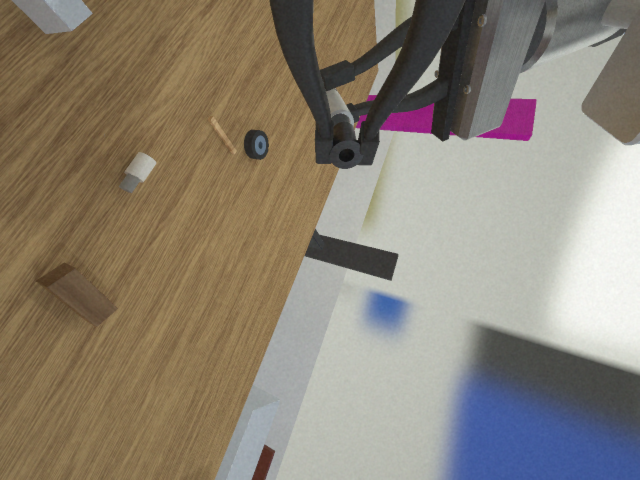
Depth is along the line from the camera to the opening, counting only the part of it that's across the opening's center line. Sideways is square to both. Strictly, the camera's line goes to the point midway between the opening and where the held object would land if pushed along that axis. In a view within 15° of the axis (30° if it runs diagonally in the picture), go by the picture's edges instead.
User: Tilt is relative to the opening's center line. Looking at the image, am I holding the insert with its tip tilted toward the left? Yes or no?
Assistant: No
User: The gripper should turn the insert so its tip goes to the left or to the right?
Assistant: So the tip goes to the left.
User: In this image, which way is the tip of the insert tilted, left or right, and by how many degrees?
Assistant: Right, 10.0 degrees
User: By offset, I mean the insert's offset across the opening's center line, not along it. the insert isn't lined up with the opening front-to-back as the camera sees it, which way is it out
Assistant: forward, toward the camera
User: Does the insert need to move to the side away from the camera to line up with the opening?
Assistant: Yes
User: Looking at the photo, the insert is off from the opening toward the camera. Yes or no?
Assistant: Yes
